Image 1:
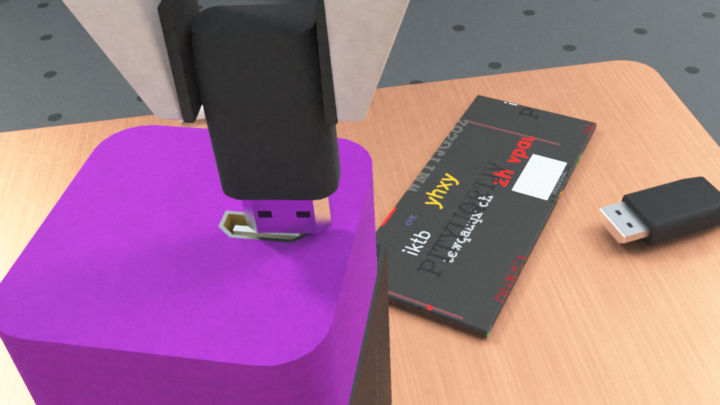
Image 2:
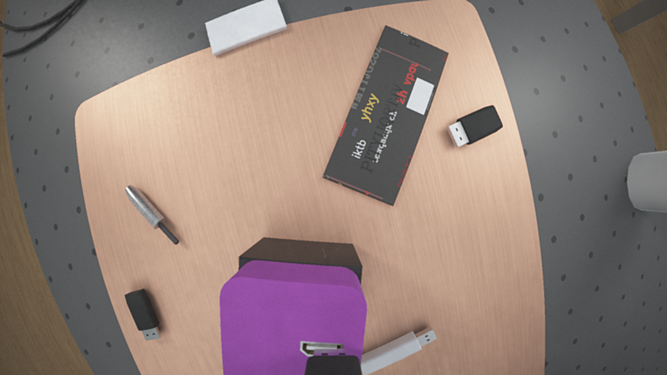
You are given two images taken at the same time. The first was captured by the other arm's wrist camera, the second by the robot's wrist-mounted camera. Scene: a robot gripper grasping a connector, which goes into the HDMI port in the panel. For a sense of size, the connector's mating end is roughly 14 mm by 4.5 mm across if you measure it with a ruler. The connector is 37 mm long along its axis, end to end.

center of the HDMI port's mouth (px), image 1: [265, 227]
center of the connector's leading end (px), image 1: [289, 225]
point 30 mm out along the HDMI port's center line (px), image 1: [239, 70]
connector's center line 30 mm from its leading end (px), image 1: [262, 64]
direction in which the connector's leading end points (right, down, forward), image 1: [0.07, 0.77, 0.64]
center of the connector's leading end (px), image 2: [333, 353]
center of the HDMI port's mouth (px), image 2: [321, 349]
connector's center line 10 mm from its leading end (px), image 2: [333, 367]
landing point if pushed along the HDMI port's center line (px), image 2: [333, 351]
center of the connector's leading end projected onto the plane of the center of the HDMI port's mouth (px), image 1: [290, 231]
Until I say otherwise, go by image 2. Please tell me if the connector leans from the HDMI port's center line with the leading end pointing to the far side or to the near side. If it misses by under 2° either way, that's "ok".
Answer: ok
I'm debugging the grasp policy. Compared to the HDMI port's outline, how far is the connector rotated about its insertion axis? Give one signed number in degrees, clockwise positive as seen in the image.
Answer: -5°
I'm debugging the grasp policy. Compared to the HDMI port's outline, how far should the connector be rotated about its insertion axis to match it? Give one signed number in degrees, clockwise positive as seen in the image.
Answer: 5°
